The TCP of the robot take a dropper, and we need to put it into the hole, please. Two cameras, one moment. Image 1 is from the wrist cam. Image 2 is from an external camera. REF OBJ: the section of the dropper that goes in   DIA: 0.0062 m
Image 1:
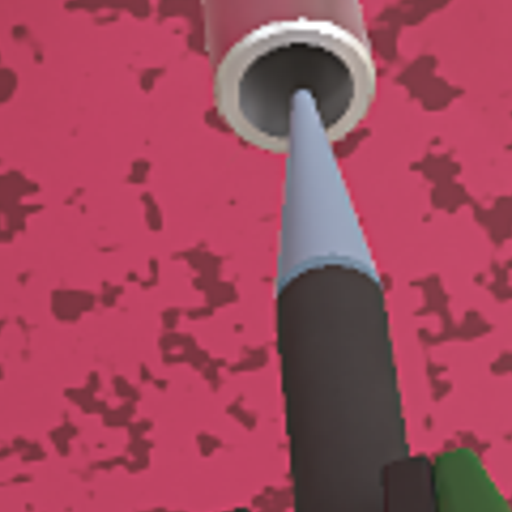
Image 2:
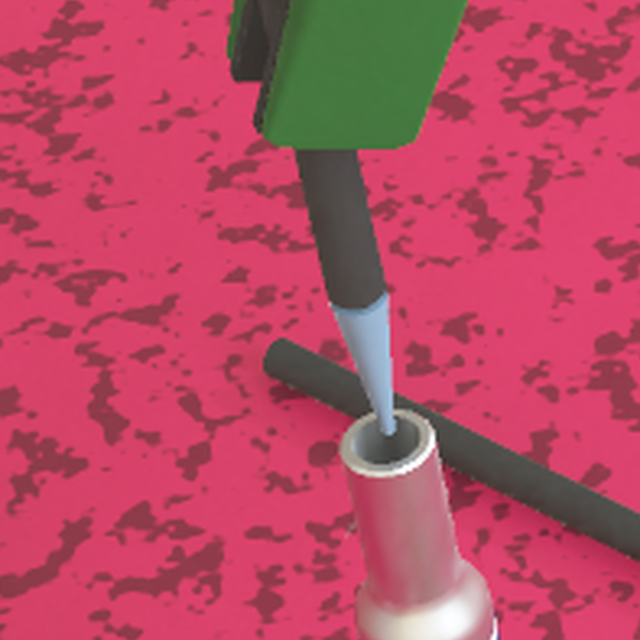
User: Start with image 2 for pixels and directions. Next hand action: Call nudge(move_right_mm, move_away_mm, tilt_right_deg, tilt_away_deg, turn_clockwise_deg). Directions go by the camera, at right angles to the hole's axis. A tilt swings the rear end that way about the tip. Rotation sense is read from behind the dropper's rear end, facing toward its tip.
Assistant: nudge(-0.4, 0.3, 1, -2, 0)
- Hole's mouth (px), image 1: (296, 91)
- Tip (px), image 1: (302, 98)
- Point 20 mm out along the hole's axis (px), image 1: (333, 291)
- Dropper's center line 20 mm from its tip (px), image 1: (329, 305)
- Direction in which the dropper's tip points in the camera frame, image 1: [-0.12, -0.58, 0.81]
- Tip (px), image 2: (388, 431)
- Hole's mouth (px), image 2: (386, 440)
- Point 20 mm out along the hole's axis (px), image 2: (357, 303)
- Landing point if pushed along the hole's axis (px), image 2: (390, 441)
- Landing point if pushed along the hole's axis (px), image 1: (299, 85)
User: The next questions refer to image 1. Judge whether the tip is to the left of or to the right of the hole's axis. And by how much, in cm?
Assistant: 0.03 cm right
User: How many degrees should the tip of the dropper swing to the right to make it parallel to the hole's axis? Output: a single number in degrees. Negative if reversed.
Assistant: -2
